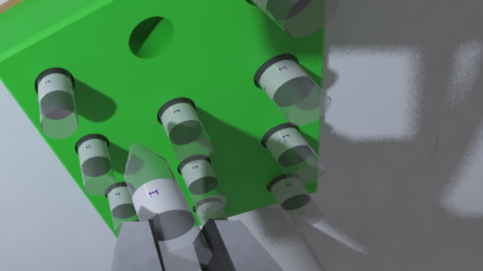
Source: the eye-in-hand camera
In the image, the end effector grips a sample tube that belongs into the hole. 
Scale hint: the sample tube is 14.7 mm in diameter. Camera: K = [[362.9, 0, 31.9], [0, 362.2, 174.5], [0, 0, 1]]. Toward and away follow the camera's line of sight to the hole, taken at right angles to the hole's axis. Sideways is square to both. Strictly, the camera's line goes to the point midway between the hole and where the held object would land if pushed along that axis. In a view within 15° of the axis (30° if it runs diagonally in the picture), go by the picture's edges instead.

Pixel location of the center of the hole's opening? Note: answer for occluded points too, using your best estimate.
(151, 38)

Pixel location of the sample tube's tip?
(135, 146)

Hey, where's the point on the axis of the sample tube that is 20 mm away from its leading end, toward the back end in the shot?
(152, 186)

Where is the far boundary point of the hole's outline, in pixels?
(157, 56)

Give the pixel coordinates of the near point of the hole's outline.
(144, 19)

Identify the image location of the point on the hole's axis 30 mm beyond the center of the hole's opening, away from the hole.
(173, 81)

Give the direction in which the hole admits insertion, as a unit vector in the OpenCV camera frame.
[-0.03, -0.74, 0.67]

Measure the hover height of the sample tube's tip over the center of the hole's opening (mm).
40.2

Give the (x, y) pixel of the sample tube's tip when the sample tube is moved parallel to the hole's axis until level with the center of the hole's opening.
(115, 82)

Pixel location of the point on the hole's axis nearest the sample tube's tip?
(182, 100)

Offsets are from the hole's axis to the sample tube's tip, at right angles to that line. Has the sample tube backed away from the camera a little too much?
Yes

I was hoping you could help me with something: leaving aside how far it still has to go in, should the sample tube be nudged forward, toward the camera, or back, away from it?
forward

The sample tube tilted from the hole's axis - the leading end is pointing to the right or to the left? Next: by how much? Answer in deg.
3° left

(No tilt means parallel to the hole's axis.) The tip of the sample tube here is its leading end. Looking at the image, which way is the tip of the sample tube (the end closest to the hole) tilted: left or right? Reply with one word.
left

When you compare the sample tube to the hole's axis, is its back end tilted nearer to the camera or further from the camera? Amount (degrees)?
2° nearer

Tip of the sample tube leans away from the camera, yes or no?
Yes

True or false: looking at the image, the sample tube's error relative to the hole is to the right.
False

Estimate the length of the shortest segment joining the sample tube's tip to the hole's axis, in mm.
22.6

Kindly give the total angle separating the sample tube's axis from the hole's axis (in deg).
4
